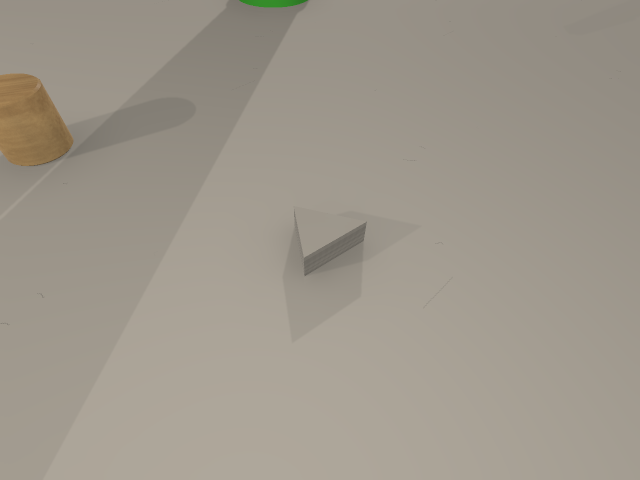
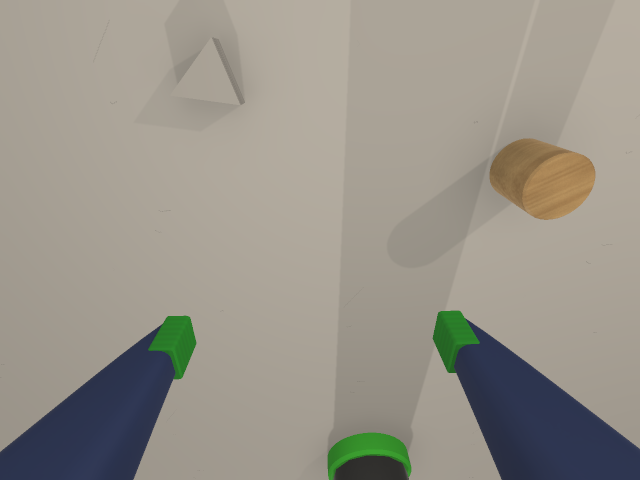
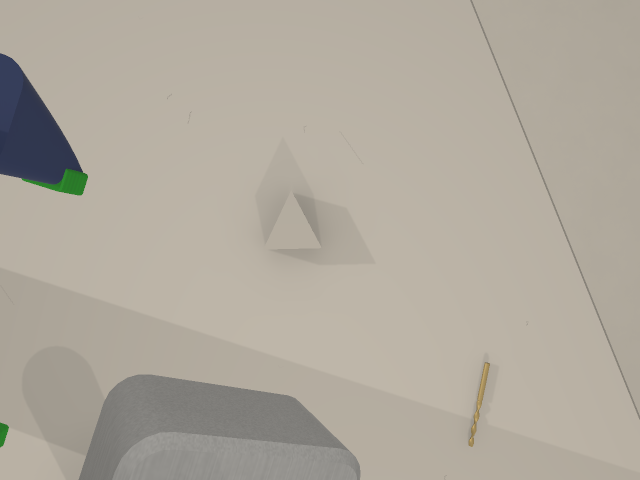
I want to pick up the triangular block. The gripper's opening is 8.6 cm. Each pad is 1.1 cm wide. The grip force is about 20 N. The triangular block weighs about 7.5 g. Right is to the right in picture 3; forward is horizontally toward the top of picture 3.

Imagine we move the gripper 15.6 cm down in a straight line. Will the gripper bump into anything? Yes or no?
Yes
